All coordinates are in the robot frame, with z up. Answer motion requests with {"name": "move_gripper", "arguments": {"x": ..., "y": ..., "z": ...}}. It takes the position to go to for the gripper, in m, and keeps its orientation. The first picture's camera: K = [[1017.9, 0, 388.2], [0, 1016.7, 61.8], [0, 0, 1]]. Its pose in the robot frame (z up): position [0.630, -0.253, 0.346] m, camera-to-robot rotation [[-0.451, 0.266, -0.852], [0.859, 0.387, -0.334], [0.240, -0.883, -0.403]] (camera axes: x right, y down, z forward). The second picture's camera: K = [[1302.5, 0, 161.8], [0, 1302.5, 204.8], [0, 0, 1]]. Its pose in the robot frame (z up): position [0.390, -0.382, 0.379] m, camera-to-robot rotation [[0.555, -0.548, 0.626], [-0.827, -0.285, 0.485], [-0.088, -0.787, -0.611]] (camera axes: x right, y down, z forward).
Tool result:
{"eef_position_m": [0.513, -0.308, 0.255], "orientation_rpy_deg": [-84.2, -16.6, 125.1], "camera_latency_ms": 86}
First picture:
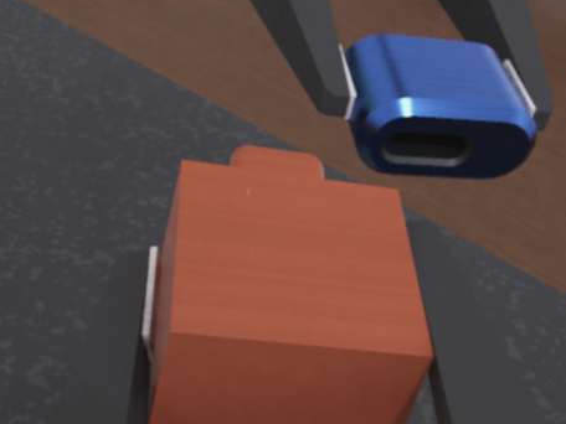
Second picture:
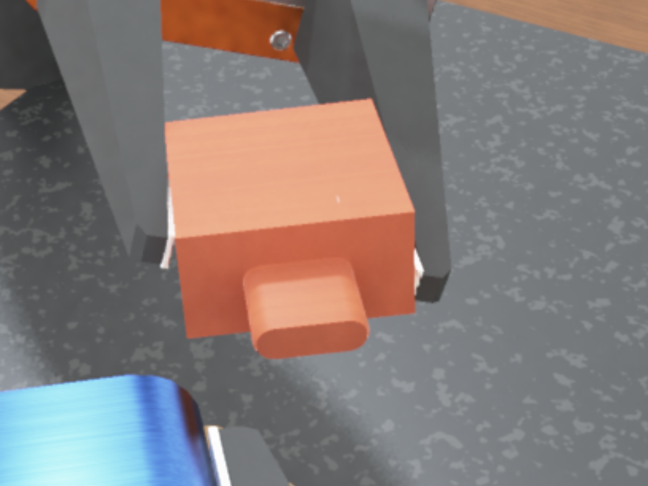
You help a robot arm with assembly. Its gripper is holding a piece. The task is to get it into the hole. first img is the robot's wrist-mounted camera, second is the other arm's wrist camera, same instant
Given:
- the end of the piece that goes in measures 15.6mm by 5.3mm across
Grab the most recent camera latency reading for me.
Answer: 86 ms
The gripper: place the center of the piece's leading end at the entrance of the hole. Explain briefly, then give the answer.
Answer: Now at [0.513, -0.308, 0.255]
Move by [-0.027, 0.016, 0.000]
x: 0.513 - 0.027 = 0.486
y: -0.308 + 0.016 = -0.292
z: 0.255 + 0.000 = 0.255
Answer: {"name": "move_gripper", "arguments": {"x": 0.486, "y": -0.292, "z": 0.255}}
